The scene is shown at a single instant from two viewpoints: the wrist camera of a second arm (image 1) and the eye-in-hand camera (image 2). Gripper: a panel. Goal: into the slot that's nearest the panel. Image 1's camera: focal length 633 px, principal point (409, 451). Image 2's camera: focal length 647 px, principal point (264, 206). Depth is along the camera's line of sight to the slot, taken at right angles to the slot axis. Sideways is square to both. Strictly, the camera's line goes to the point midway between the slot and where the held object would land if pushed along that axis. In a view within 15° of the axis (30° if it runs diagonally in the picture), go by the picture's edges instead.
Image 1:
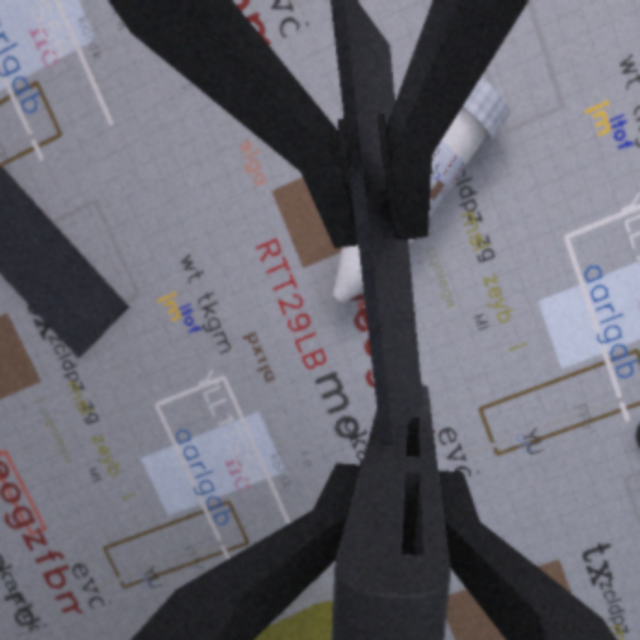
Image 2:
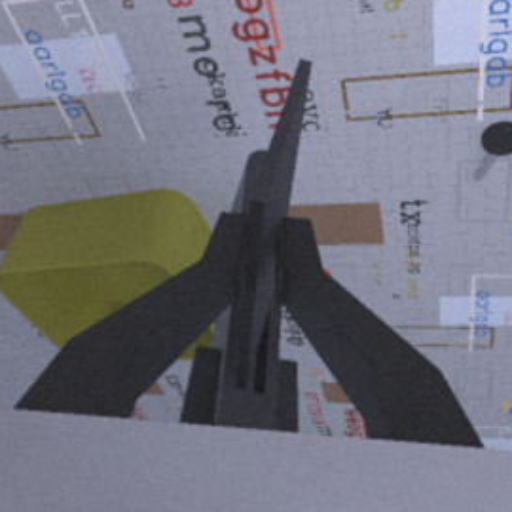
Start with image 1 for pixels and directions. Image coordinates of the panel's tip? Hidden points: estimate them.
(404, 422)

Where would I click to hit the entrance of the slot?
(413, 433)

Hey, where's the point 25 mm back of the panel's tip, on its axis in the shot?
(395, 332)

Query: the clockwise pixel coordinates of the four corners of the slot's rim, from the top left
(407, 415), (418, 416), (420, 456), (405, 455)

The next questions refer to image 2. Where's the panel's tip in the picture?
(258, 329)

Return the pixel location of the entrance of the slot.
(263, 330)

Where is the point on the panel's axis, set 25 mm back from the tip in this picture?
(262, 293)

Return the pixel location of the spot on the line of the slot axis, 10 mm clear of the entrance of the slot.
(270, 318)

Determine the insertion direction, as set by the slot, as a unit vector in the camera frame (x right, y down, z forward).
[-0.23, 0.57, 0.79]

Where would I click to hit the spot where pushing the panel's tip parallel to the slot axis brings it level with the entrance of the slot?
(255, 333)

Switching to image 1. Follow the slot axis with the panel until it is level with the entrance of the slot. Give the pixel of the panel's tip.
(403, 434)

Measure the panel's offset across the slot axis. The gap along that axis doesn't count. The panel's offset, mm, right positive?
-3 mm

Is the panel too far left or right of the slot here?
left

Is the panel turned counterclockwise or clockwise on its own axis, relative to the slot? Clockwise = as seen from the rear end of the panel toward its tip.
clockwise

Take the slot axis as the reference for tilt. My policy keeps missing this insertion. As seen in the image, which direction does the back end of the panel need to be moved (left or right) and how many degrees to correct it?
Right, 10 degrees

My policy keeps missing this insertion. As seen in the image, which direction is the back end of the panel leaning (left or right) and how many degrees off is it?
Left, 10 degrees

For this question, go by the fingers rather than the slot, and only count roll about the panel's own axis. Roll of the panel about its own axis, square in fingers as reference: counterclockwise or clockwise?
clockwise

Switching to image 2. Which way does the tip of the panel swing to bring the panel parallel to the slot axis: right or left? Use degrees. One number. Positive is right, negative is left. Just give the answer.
-9
